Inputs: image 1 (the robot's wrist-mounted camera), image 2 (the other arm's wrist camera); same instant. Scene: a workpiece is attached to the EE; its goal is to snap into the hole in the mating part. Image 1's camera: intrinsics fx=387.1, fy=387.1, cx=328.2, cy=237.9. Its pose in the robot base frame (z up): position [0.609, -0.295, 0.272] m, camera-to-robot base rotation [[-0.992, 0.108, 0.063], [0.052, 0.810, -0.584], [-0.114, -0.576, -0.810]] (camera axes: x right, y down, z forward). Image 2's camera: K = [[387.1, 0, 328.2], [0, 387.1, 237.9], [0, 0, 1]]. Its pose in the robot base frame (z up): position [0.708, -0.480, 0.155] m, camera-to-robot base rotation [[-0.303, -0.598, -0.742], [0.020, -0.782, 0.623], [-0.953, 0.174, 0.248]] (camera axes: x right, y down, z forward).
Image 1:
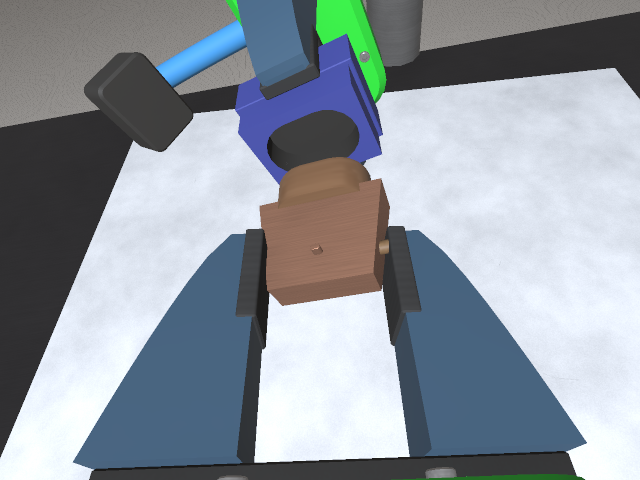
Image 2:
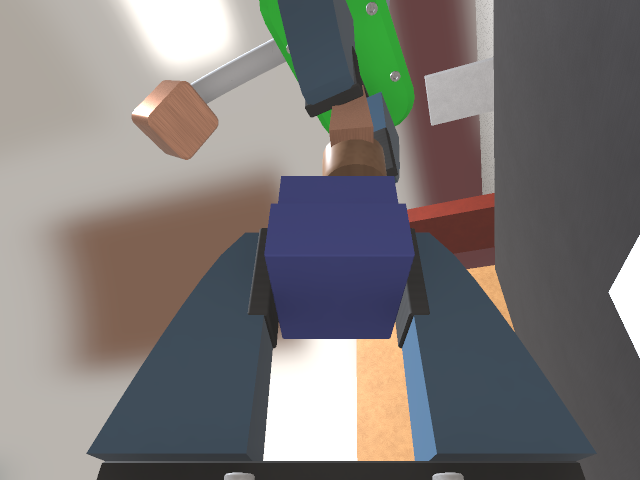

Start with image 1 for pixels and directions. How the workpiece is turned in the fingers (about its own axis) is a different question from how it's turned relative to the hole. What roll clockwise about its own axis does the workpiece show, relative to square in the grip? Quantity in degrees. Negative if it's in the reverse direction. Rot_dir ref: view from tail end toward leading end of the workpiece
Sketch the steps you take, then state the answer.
Across its leading end, its midline runs from (284, 192) to (367, 172)
Square in the fingers, that would run from (281, 182) to (368, 183)
So it's rolled about 19° counterclockwise
So: -19

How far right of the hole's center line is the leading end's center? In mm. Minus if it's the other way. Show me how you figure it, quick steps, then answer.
Leading end at (324, 182), hole at (312, 144)
Gap along the axis ≈ 13.4 mm
Pushed straight in, it lands at (323, 156)
Its miss has a component of 9.7 px right
Scale that way ≈ 2.81 px/mm
Offset = 9.7 / 2.81 = 3.5 mm
So: 3.5

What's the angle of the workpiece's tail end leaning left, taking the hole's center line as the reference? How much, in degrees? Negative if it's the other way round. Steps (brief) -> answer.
Leading end at (324, 182)
30 mm back along its center line: (324, 256)
If it were straight, that would be at (329, 255)
The difference has a component of 4.7 px left
At about 3.39 px/mm, that's 4.7 / 3.39 = 1.4 mm
Its tail end leans asin(1.4 / 30) = 3° that way, so its leading end points right
So: 3

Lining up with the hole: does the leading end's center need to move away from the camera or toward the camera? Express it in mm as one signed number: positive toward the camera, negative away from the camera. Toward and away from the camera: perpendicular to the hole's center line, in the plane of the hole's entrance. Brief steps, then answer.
Image 1: leading end at (324, 182), hole at (312, 144)
Image 2: leading end at (355, 196), hole at (336, 225)
Let g be the gap along the axis, d the offset away from image 1's camera, and s the offset to the right in image 1
s ≈ 3.5 mm
In image 1 it looks 12.9 mm out along the axis: 0.63 g + 0.77 d - 0.02 s = 12.9
In image 2 it looks 6.6 mm across the axis (right is positive): 0.93 d + 0.37 s = 6.6
Solving: g = 13.6 mm, d = 5.7 mm
So: 5.7

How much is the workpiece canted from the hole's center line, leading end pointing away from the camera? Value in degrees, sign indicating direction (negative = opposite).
-1

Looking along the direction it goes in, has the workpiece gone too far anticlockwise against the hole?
No
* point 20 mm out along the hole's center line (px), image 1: (314, 185)
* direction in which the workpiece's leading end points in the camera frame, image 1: [0.00, -0.81, 0.58]
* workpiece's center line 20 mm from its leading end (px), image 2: (353, 156)
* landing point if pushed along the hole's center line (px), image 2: (357, 227)

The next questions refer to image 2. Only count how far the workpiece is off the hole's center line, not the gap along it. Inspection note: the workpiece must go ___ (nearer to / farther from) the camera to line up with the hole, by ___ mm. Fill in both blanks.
Nearer to, 1.3 mm

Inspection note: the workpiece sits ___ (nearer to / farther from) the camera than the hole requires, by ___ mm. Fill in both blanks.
Farther from, 1.3 mm
